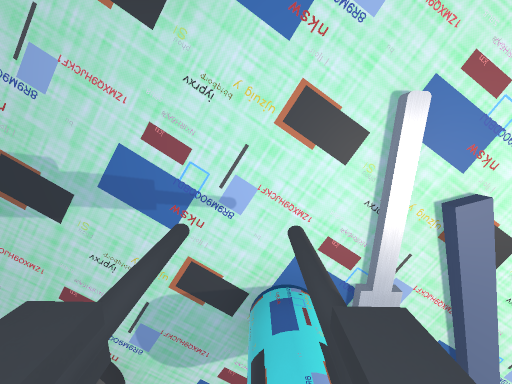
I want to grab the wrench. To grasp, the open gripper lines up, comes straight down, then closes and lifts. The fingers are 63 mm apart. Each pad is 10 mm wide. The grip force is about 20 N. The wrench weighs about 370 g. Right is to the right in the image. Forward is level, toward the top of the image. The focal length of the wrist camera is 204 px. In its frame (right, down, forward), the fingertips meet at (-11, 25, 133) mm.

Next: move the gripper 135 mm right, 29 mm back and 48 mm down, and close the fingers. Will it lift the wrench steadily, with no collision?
Yes

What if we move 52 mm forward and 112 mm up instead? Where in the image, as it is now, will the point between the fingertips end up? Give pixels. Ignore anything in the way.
(70, 182)
